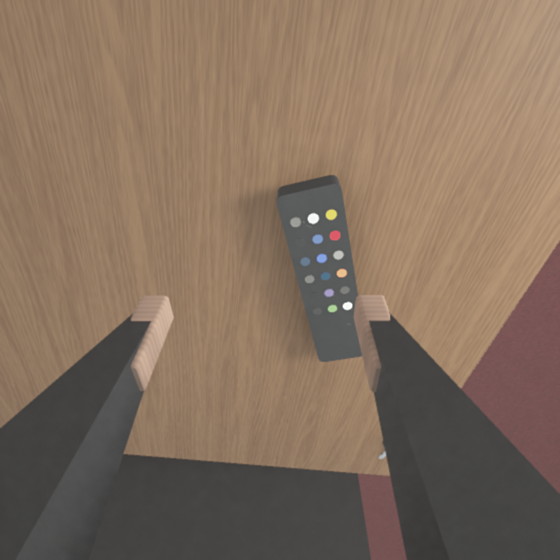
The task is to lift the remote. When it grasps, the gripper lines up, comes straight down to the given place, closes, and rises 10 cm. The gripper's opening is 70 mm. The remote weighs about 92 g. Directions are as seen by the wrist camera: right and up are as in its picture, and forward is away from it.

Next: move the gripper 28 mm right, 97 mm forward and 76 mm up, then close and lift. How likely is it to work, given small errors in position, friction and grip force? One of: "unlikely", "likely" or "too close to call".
unlikely

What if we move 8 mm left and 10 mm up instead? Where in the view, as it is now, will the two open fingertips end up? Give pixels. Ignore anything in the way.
(149, 282) and (332, 281)

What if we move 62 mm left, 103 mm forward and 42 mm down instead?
(125, 357) and (228, 358)
